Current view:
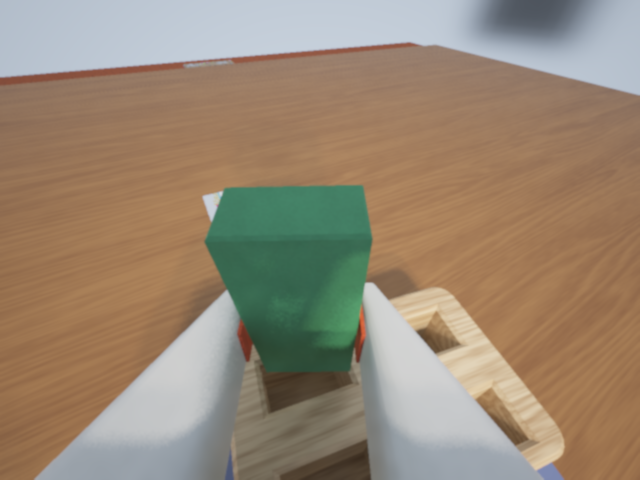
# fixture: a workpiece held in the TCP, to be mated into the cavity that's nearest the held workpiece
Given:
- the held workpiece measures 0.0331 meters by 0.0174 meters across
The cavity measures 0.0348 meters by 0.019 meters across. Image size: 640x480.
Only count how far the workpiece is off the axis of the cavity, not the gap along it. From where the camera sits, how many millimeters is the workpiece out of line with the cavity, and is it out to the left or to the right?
1.6 mm, to the right

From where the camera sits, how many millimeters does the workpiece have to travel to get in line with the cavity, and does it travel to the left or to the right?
1.6 mm, to the left

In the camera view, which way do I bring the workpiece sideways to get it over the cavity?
To the left

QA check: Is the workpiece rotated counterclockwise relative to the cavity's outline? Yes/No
No

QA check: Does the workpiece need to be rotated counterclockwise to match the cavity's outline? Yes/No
Yes

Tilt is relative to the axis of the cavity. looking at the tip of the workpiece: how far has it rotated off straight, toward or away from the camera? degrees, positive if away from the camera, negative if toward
+3°

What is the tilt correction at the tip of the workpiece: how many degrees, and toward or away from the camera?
3° toward the camera

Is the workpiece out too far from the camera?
Yes

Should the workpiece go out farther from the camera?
No

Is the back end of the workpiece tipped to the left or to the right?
left

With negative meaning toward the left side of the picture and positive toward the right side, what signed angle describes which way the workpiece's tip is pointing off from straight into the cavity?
+3°
